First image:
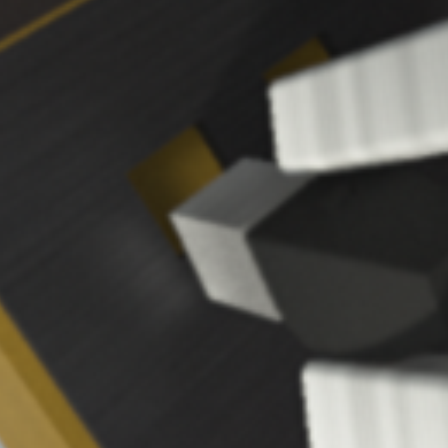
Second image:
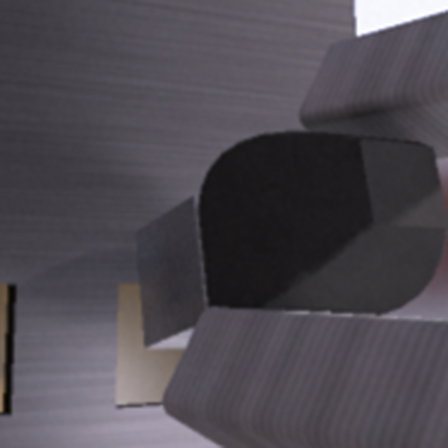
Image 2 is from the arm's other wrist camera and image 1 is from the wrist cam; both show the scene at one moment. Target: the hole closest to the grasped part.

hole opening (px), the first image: (191, 188)
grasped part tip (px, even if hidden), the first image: (223, 226)
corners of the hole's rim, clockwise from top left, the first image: (124, 173), (201, 118), (253, 202), (181, 260)
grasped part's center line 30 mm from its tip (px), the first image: (431, 275)
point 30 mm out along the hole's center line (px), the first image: (349, 156)
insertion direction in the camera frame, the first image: [-0.52, 0.16, 0.84]
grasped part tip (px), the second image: (188, 291)
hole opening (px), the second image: (170, 343)
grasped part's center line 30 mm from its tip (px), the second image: (376, 198)
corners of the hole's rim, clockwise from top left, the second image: (118, 284), (220, 283), (220, 401), (115, 408)
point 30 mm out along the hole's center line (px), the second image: (361, 365)
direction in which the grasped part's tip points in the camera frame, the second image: [-0.50, 0.39, 0.77]
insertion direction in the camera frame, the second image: [-0.52, 0.16, 0.84]
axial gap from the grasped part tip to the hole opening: 2.7 mm
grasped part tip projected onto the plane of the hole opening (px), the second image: (174, 290)
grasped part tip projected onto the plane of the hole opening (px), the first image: (212, 228)

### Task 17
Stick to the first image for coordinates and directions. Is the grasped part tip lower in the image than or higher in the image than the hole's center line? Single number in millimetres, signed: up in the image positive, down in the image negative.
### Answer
-4.8

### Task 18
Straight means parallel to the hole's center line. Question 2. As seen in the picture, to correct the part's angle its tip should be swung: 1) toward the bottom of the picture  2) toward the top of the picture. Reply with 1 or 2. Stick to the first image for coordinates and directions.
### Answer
1

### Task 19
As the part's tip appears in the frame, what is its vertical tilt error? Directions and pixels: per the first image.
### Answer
Tip tilted up

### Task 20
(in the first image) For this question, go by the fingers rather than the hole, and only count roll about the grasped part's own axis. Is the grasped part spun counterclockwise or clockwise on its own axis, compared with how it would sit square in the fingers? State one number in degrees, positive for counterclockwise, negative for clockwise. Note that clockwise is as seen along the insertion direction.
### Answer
29

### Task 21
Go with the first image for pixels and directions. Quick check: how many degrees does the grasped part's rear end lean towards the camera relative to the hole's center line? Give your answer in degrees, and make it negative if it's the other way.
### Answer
-7
